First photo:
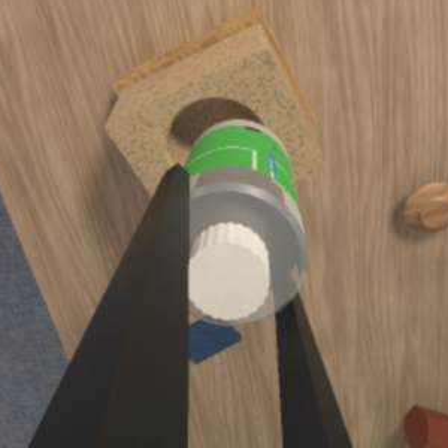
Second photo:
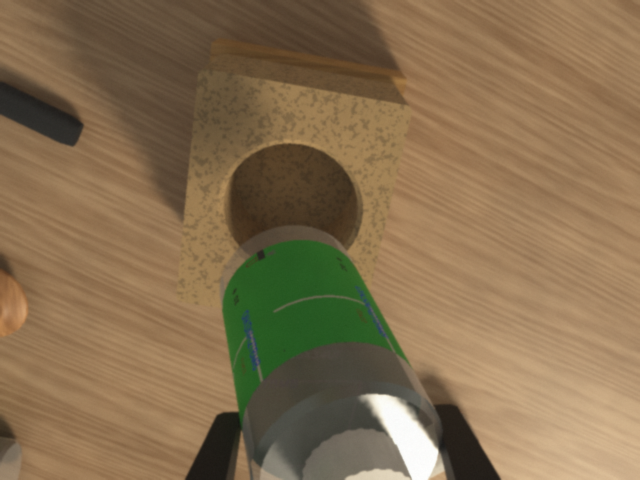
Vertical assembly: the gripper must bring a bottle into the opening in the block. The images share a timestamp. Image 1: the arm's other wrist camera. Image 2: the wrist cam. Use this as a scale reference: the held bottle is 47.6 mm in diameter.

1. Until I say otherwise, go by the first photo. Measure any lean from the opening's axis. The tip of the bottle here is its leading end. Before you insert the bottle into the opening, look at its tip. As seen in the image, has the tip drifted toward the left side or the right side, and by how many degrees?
The right side, 4 degrees
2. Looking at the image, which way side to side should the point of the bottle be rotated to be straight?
Left
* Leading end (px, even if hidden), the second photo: [287, 284]
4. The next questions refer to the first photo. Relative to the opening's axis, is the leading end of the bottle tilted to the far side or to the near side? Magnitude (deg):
13 degrees to the far side
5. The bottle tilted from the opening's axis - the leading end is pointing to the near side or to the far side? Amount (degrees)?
13 degrees to the far side
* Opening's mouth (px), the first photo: [216, 145]
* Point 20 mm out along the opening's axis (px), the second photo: [288, 229]
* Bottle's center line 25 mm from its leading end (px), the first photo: [236, 187]
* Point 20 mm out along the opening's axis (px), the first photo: [215, 164]
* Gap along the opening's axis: 36 mm
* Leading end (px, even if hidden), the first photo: [238, 167]
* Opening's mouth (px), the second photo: [290, 210]
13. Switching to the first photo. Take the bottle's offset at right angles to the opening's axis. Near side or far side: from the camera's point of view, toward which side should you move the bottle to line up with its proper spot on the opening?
Far side
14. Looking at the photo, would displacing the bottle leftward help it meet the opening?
Yes
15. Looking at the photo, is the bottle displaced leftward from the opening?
No
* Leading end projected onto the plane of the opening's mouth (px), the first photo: [236, 131]
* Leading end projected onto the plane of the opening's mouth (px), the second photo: [291, 242]
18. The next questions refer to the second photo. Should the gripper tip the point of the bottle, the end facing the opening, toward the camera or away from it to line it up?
Away from it
